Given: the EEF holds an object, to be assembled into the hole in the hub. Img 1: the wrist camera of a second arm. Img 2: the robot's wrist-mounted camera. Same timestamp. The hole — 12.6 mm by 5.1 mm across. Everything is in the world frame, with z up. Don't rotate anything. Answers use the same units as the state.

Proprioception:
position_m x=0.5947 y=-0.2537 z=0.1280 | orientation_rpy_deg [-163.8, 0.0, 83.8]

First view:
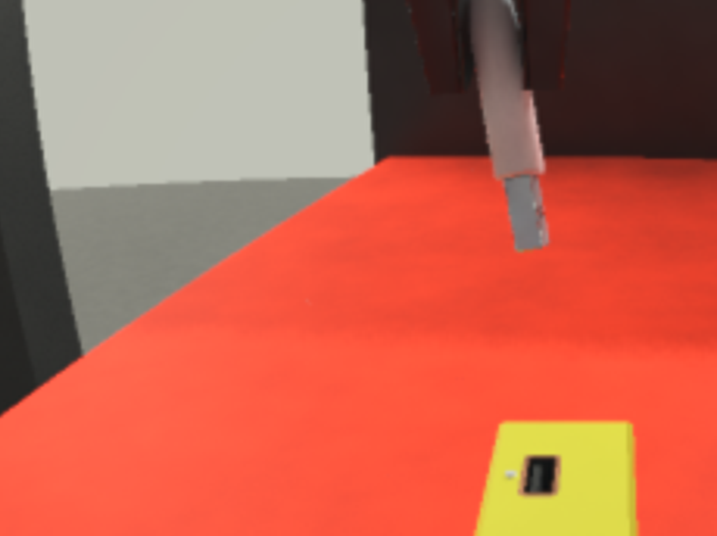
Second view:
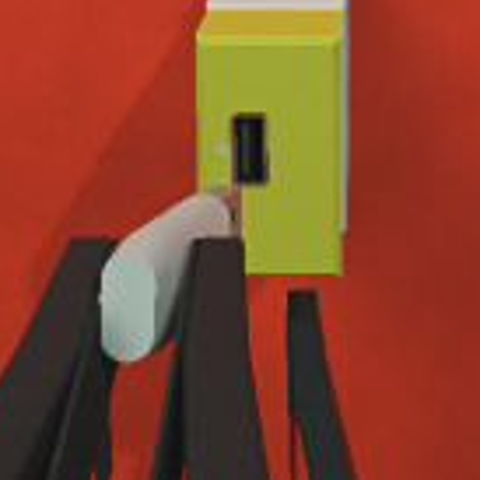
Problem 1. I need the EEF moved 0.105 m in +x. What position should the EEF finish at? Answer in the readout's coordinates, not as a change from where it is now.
x=0.6997 y=-0.2537 z=0.1280
